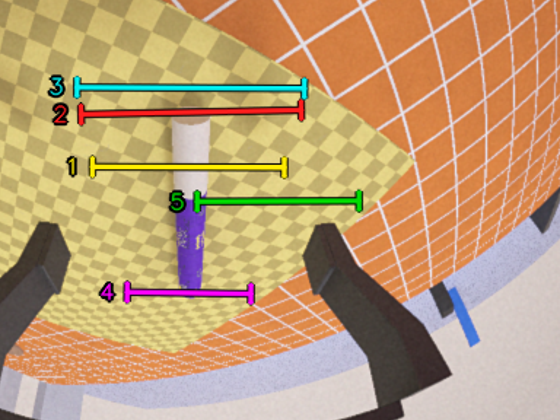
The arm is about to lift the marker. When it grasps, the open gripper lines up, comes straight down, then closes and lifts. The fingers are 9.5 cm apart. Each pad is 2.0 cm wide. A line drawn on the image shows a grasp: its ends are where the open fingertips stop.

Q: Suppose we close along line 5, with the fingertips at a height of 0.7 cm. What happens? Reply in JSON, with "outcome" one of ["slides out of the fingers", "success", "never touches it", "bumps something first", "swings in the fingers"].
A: {"outcome": "bumps something first"}
